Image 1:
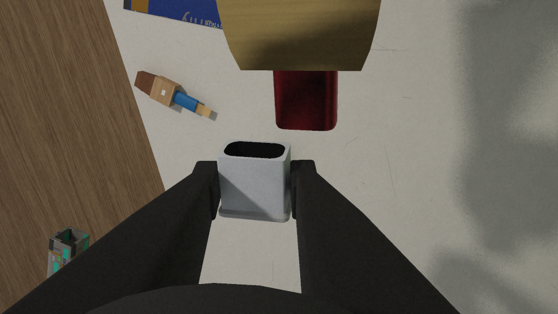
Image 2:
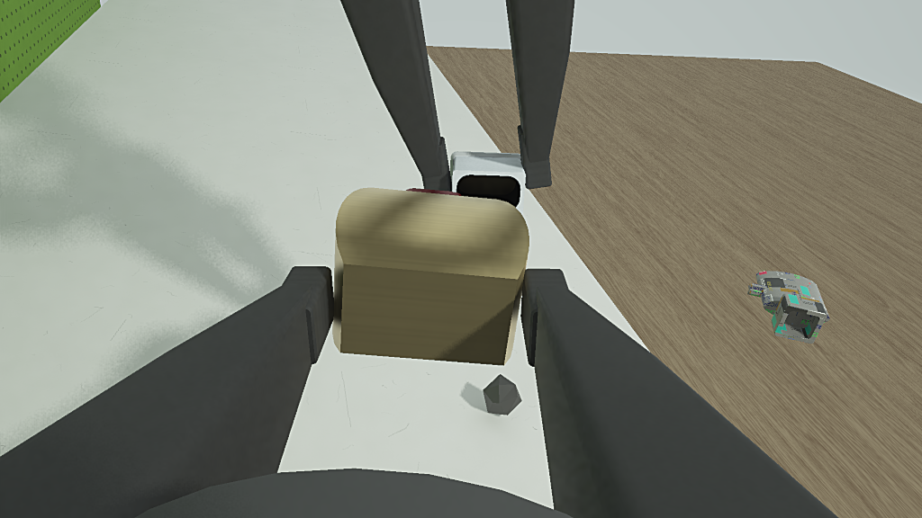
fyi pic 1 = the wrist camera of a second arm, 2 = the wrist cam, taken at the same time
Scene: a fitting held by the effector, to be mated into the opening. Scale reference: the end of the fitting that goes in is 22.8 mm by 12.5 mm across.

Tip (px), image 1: [306, 124]
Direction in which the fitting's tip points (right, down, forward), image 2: [-0.03, -0.39, 0.92]
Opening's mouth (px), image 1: [254, 149]
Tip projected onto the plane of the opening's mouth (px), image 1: [306, 149]
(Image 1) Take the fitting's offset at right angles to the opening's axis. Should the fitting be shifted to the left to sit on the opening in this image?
Yes
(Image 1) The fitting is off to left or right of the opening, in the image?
Right
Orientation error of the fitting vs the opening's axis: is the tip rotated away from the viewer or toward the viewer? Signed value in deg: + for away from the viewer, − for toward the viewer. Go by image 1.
-2
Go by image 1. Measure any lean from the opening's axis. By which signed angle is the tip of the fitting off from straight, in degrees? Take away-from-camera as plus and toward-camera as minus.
-2°
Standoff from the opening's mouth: 10.6 mm
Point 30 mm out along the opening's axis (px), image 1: [250, 74]
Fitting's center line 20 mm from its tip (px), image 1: [305, 71]
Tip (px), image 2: [432, 205]
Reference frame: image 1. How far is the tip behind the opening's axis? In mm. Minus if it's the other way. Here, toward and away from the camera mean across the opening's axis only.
-1.1
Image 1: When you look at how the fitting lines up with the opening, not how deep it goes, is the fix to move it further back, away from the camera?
Yes
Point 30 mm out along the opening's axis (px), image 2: [491, 217]
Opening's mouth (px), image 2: [488, 193]
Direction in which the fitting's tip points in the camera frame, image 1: [0.05, 0.91, 0.42]
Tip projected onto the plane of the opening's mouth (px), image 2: [433, 197]
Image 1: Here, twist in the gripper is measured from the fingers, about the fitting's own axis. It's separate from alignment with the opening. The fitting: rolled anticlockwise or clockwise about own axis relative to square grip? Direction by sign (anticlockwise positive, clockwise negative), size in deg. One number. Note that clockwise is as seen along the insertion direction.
-6
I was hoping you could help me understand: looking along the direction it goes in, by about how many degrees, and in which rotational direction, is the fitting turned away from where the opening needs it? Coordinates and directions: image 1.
4° clockwise
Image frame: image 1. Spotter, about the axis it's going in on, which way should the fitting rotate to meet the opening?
Counterclockwise
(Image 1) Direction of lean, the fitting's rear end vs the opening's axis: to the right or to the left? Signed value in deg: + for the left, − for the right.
+2
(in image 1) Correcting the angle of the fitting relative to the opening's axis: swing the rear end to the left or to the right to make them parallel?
Right
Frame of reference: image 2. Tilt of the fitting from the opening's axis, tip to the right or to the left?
Left
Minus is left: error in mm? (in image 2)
-20.1 mm
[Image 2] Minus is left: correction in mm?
20.1 mm
